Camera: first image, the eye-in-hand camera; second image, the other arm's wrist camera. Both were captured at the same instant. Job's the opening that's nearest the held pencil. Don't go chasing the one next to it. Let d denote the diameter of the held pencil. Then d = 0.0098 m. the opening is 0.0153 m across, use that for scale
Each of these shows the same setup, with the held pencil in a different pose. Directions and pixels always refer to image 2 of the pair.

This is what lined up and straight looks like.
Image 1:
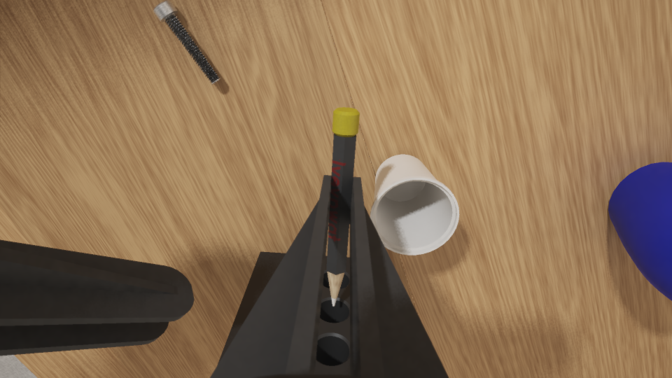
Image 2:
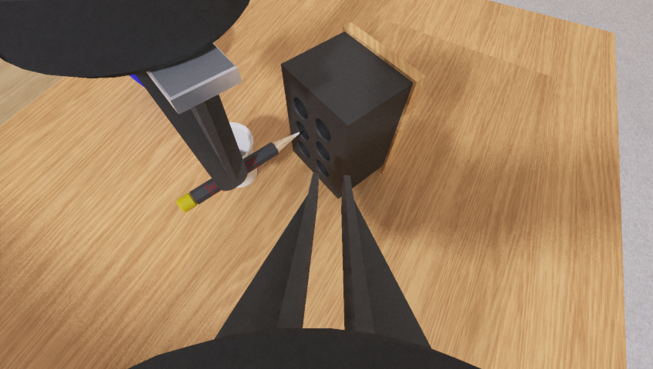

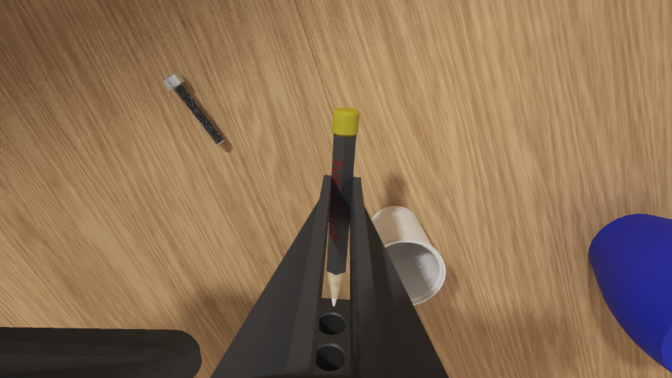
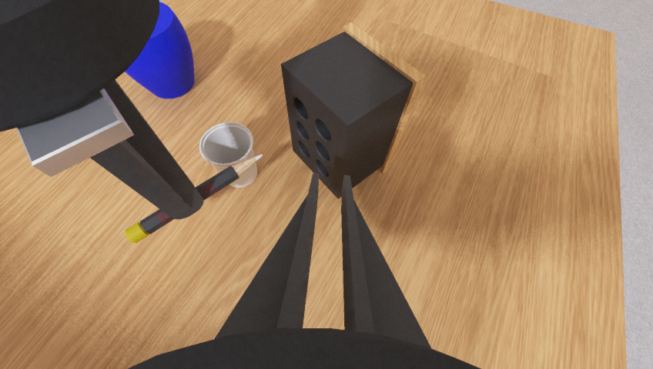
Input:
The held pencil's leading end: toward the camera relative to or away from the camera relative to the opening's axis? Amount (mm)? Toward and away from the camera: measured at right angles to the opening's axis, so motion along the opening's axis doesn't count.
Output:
Toward, 0.1 mm

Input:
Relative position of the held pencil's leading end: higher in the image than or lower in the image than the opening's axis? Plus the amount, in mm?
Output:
Higher, 0.6 mm

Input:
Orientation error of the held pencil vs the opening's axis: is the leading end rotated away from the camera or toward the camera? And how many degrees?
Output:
0°

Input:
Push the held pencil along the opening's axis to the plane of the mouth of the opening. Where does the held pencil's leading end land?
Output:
(301, 130)

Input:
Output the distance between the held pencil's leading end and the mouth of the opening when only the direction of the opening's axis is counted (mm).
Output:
33.8 mm

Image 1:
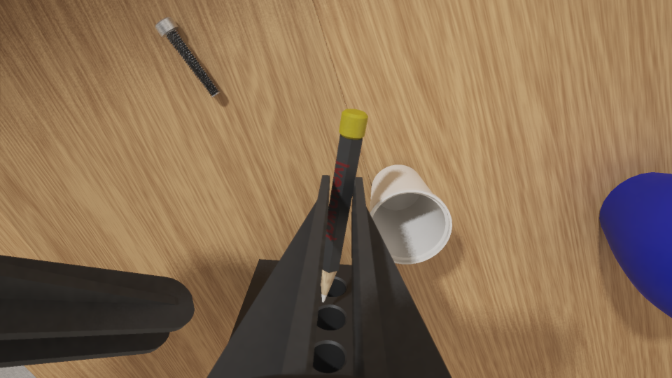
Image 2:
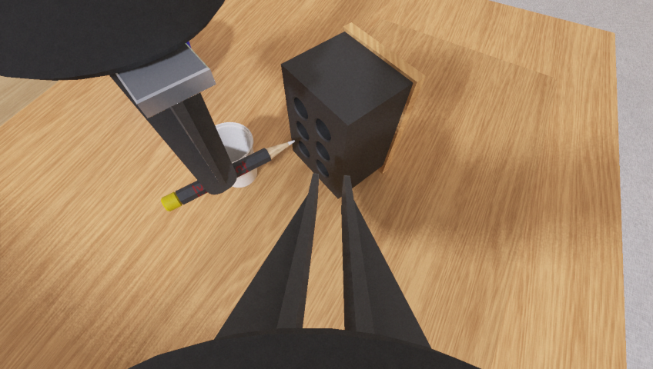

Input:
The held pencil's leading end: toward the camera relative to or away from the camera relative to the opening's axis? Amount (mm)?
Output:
Toward, 2.1 mm

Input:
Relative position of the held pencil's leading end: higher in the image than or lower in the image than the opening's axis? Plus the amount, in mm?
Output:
Lower, 3.1 mm

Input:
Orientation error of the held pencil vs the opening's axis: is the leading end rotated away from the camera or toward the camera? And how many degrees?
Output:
Toward, 1°

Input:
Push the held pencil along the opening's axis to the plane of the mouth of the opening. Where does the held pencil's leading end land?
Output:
(305, 134)

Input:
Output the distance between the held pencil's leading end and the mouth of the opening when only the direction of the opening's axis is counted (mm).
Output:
9.3 mm

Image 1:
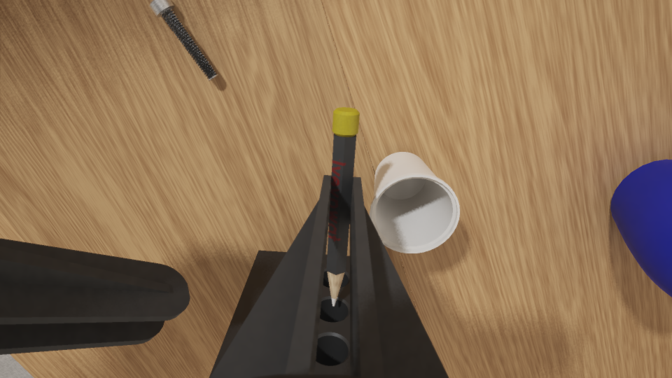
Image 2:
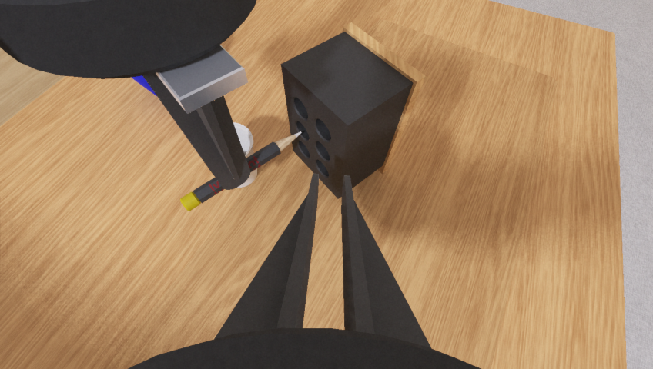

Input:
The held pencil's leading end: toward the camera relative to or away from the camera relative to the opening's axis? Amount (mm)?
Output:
Away, 1.7 mm

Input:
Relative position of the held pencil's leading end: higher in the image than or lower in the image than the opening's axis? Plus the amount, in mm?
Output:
Lower, 0.4 mm

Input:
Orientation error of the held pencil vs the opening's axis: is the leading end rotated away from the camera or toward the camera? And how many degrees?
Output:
0°

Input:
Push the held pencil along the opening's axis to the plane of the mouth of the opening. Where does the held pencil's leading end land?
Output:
(301, 132)

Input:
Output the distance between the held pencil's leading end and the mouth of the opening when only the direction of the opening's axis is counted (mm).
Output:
0.3 mm

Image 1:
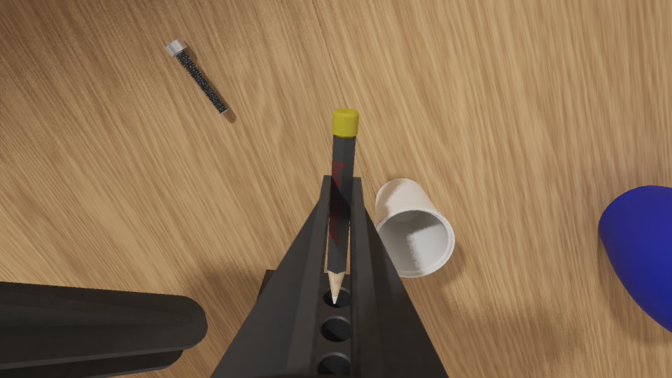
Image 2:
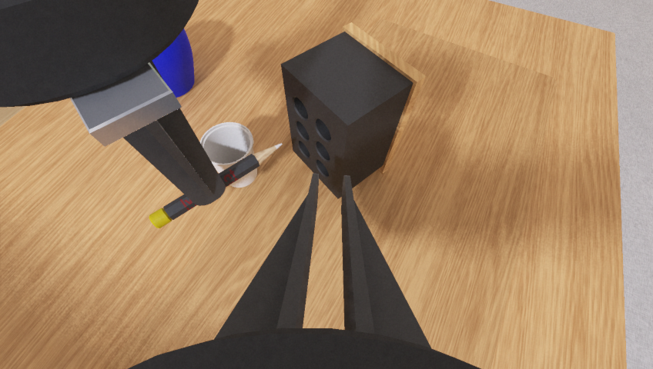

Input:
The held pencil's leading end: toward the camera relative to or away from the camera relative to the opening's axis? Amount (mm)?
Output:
Toward, 3.1 mm

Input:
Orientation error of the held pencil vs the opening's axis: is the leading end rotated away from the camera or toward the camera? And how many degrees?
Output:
Away, 1°

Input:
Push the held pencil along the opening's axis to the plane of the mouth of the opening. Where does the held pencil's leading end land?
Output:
(303, 130)

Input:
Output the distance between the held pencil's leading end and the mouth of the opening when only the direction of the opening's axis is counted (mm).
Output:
18.6 mm
